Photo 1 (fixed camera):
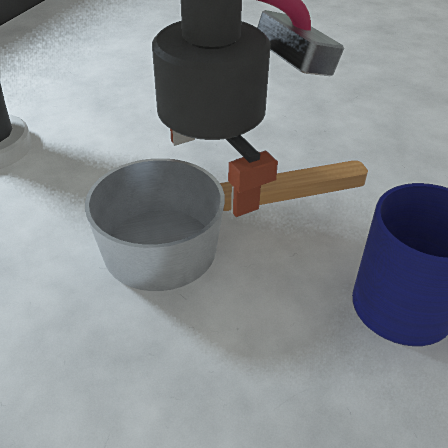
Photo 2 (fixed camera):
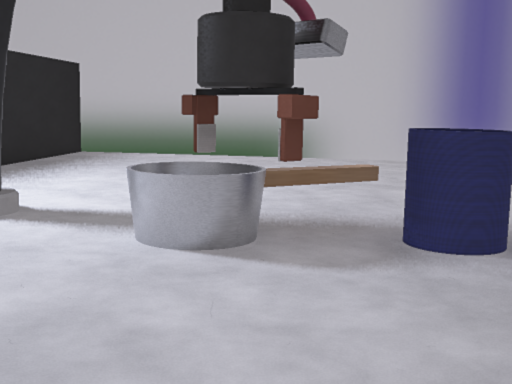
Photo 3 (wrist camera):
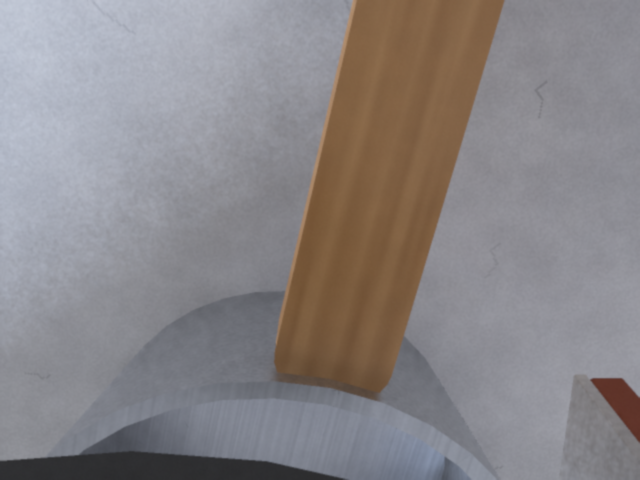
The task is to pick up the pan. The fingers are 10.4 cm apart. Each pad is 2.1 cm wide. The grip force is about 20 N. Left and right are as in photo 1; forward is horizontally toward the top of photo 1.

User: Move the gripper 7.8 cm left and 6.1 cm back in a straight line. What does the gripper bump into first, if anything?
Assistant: Nothing
